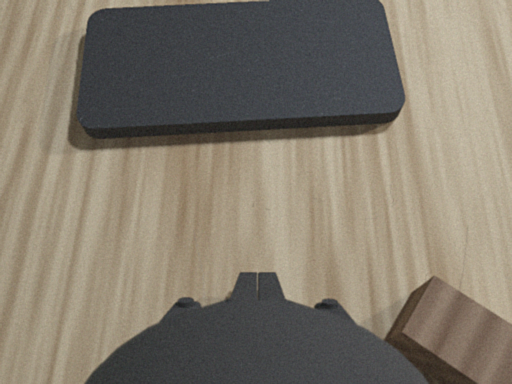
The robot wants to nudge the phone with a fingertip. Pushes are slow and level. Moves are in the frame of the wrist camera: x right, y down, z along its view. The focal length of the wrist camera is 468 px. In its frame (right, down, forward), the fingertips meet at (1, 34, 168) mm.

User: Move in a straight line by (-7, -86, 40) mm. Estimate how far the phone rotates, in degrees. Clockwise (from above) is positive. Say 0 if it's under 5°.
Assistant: 0

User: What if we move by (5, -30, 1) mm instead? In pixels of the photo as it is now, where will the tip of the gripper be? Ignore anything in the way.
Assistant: (272, 203)
